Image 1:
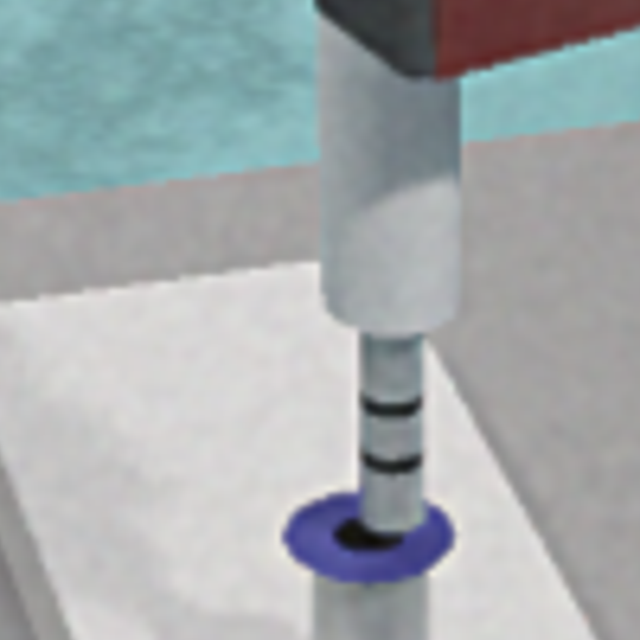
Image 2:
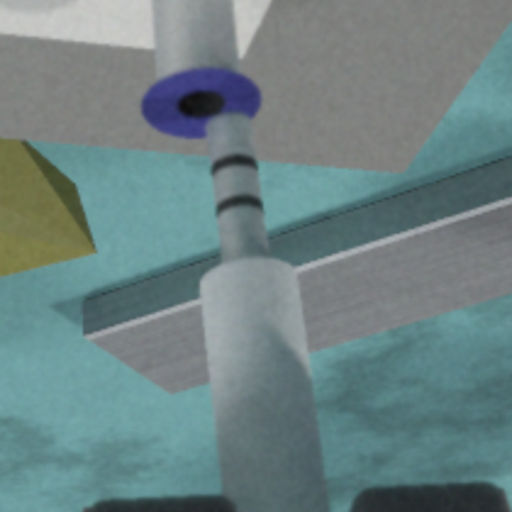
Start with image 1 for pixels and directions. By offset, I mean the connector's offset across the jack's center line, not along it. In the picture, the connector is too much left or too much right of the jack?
Too much right
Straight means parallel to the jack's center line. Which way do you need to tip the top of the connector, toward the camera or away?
away
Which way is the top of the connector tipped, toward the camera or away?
toward
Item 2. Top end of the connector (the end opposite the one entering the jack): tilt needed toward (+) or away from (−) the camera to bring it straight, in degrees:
-1.7°
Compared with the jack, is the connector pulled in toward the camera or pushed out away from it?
Pulled in
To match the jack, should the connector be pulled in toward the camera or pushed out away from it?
Pushed out
